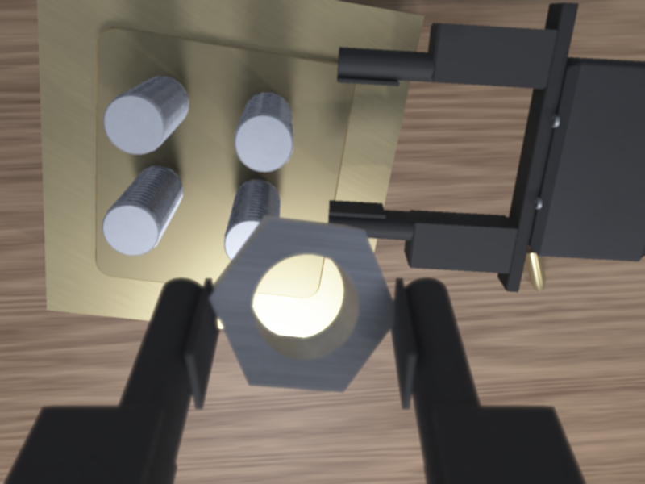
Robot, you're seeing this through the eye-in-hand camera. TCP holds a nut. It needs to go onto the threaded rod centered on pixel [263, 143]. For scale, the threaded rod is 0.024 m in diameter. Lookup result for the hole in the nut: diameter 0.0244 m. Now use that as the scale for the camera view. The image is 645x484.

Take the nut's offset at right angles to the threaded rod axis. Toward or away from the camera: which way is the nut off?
Away from the camera
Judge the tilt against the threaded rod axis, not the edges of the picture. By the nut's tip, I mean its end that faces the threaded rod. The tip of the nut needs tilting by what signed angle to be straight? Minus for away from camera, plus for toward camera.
+18.2°
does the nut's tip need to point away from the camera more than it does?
no
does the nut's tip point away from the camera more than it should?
yes
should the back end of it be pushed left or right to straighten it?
left
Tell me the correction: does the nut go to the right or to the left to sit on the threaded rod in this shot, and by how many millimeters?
To the left, 12.6 millimeters
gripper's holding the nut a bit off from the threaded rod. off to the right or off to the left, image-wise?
to the right
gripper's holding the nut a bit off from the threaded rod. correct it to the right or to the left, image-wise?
to the left
